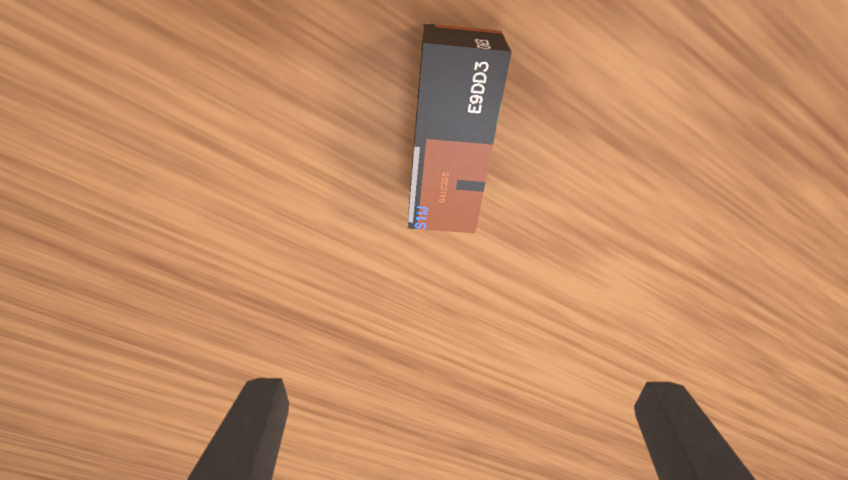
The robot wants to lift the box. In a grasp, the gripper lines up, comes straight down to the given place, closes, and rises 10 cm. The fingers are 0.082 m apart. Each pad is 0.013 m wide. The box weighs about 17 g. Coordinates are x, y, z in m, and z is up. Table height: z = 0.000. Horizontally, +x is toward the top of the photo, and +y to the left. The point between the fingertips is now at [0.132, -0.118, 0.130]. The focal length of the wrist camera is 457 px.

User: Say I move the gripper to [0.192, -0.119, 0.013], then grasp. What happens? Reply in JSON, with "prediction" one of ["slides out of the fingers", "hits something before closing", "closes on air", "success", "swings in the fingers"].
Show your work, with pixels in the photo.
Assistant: Open fingertips: [336, 0] and [568, 3]
Their height above the table: 0.013 m
Way in: clear.
Between the pads: nothing. They close 0.004 m to the side of it.
Answer: {"prediction": "closes on air"}

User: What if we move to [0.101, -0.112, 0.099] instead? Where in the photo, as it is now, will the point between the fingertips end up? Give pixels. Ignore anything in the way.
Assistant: [432, 365]

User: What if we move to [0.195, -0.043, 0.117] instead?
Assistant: [39, 107]
